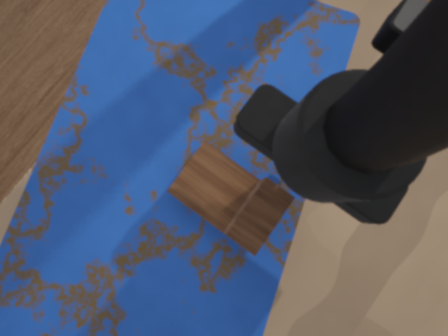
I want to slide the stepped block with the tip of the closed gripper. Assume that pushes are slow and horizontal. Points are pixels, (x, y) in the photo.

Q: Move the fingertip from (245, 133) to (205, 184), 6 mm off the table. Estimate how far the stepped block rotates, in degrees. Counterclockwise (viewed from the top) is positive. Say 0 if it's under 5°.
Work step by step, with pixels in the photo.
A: In the photo, it goes mostly down.
The center of mass is at (240, 204).
The push's line passes left of the center of mass.
Pushing down, left of the center of mass, turns it counterclockwise.
Answer: 34
